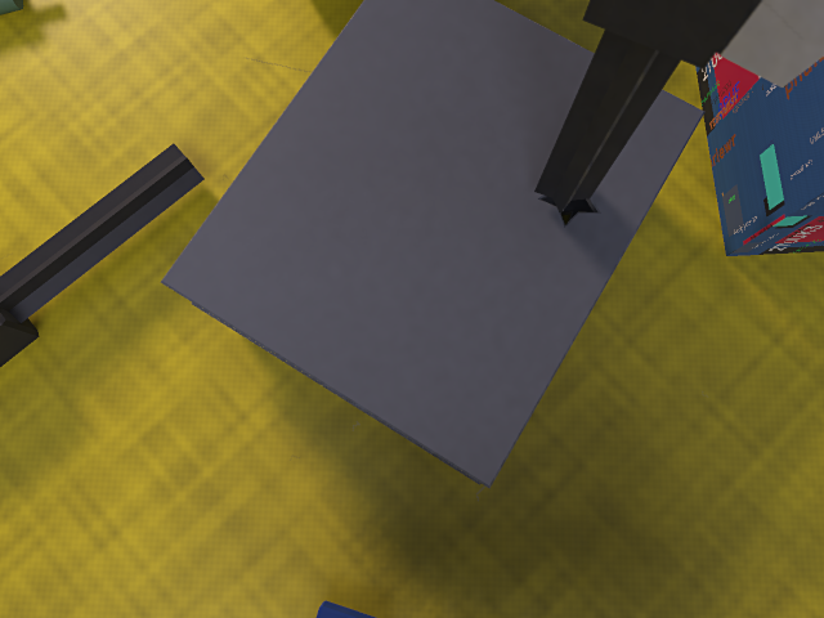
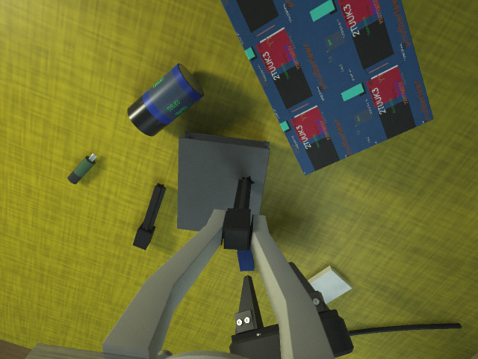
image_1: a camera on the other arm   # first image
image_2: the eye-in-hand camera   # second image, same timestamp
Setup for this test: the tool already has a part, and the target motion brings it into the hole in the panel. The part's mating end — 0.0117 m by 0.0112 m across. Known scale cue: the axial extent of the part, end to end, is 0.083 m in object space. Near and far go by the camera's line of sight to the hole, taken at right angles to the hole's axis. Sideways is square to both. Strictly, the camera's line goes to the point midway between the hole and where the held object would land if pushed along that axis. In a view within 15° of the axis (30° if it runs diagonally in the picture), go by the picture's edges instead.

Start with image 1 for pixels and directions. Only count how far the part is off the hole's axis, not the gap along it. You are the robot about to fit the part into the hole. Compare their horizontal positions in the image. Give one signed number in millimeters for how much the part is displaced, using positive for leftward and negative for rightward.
+3 mm
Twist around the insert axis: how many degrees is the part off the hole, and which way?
6°, counterclockwise
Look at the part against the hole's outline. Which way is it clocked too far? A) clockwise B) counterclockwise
B
